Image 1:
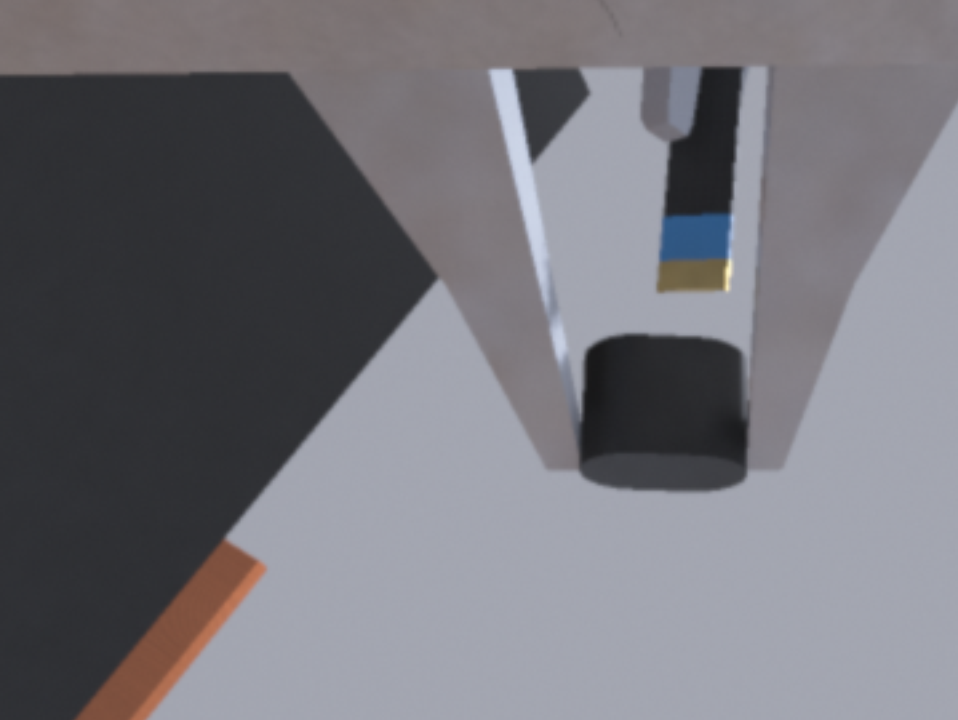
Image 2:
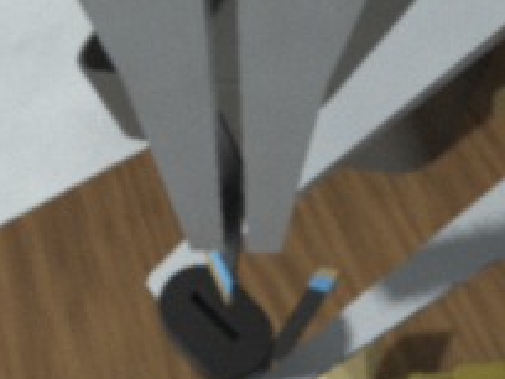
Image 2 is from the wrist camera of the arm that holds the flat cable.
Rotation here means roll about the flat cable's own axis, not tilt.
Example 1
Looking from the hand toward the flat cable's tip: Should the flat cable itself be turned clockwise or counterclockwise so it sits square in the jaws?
clockwise
